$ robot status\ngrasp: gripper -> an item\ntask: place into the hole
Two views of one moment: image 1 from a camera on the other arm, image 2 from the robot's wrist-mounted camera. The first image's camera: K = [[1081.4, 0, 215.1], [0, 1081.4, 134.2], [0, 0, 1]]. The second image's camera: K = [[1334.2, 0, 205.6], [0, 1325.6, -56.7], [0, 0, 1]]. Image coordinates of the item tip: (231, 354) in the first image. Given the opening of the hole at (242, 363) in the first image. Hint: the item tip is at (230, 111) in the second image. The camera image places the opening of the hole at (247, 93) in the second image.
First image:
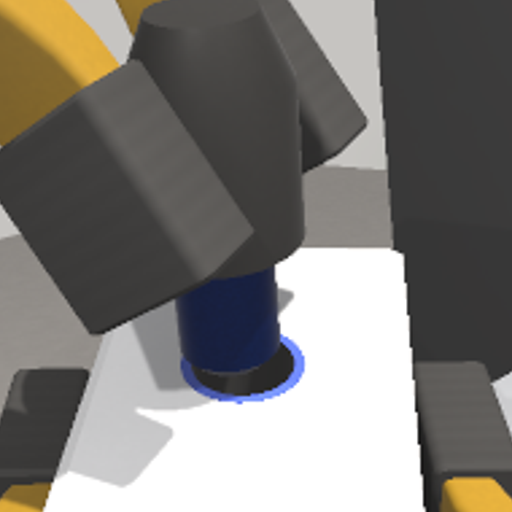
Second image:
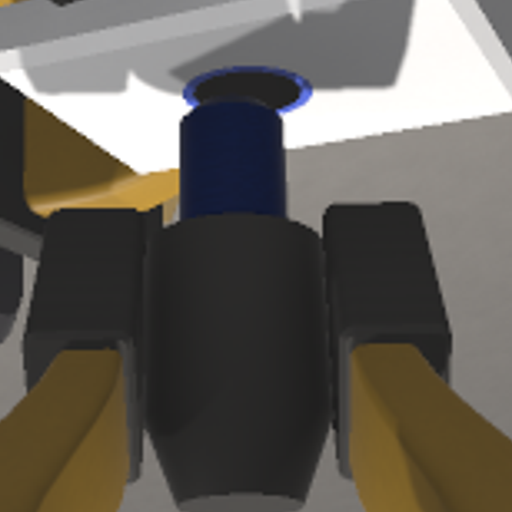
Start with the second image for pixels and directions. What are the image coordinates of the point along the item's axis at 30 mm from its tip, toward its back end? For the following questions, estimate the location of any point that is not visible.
(238, 422)
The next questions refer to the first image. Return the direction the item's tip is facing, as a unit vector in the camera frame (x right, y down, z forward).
[0.08, 0.92, 0.39]
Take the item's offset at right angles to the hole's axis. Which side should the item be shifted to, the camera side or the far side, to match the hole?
The far side, 1.3 mm.
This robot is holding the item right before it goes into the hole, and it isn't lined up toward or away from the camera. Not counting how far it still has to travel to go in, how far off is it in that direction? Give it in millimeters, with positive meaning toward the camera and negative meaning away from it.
+1.3 mm
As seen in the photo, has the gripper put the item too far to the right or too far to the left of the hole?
It has put it too far to the left.
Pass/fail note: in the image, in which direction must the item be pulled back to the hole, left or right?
Right
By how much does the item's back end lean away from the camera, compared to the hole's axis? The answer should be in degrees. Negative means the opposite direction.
2
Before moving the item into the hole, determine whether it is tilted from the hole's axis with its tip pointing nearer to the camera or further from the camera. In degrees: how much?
Nearer, 2 degrees
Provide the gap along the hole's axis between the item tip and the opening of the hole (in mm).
2.1 mm
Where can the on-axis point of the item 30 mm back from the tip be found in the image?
(207, 81)
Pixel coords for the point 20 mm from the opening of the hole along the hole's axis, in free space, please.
(237, 194)
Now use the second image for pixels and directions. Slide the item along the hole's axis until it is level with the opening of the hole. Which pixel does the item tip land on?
(230, 91)
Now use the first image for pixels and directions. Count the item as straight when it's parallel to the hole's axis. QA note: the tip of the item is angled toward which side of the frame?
Right
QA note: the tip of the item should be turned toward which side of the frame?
Left
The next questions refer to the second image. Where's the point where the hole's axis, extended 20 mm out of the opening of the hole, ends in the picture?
(252, 291)
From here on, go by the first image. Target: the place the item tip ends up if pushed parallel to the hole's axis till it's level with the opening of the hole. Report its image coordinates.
(231, 371)
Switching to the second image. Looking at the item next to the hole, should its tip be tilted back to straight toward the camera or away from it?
Its tip should be tilted back toward the camera.
